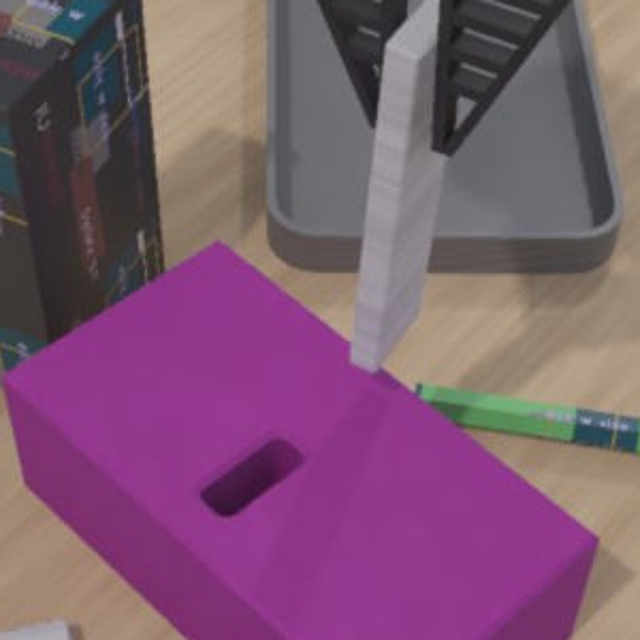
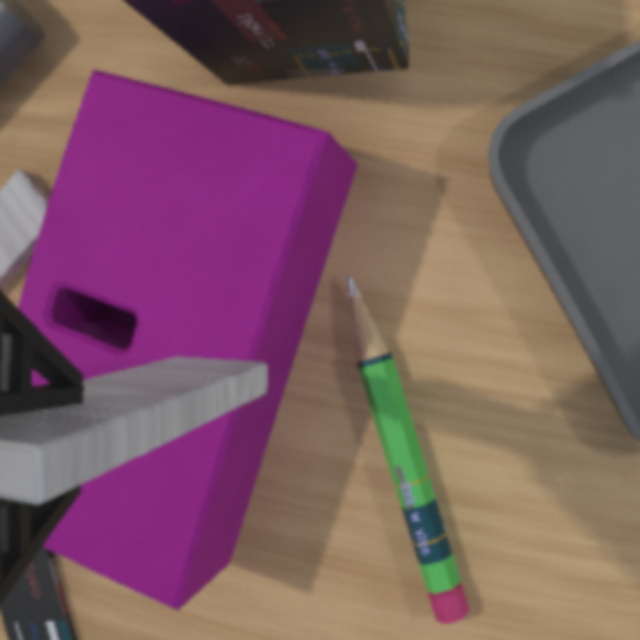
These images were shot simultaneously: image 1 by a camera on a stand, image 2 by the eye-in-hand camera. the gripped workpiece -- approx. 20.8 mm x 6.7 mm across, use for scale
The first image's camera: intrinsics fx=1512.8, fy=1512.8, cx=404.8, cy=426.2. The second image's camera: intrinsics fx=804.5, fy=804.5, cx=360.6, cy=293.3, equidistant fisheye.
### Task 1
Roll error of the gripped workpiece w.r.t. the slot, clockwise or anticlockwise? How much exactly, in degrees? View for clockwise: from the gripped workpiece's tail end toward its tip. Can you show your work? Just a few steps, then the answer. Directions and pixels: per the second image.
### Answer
Across its tip, its midline runs from (220, 386) to (220, 362)
Matched to the slot, that would run from (217, 386) to (223, 363)
So it's rolled about 16° anticlockwise
So: Anticlockwise, 16 degrees
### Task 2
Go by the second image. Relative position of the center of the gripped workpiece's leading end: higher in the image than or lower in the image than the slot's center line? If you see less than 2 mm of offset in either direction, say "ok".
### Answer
Lower
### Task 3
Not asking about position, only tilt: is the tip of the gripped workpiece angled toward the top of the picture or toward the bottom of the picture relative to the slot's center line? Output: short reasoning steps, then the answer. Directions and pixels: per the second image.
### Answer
Tip at (220, 374)
50 mm back along its center line: (106, 415)
If it were straight, that would be at (110, 399)
The difference has a component of 15.9 px toward the bottom of the picture
At about 6.68 px/mm, that's 15.9 / 6.68 = 2.4 mm
Its tail end leans asin(2.4 / 50) = 3° that way, so its tip points toward the top of the picture
So: Up
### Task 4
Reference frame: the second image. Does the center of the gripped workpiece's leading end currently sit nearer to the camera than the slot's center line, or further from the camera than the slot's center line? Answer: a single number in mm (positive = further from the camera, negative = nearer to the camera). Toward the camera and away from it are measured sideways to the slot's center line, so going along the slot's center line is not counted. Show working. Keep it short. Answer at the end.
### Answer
The second image: tip at (220, 374), slot at (90, 318)
The first image: tip at (384, 338), slot at (253, 473)
Let g be the gap along the axis, d the offset away from the second image's camera, and s the offset downward in the second image
s ≈ 15.1 mm
In the second image it looks -26.7 mm out along the axis: 0.48 g + 0.87 d - 0.07 s = -26.7
In the first image it looks 28.1 mm out along the axis: 0.6 g - 0.73 d - 0.34 s = 28.1
Solving: g = 11.7 mm, d = -35.9 mm
So: -35.9
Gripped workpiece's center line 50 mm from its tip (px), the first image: (409, 167)
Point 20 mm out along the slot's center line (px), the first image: (251, 412)
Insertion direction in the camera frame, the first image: [-0.06, 0.62, 0.78]
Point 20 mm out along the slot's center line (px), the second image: (46, 318)
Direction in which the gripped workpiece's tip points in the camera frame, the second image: [0.18, -0.03, 0.98]
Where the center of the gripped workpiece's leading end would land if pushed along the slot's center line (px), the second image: (238, 370)
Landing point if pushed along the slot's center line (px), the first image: (381, 374)
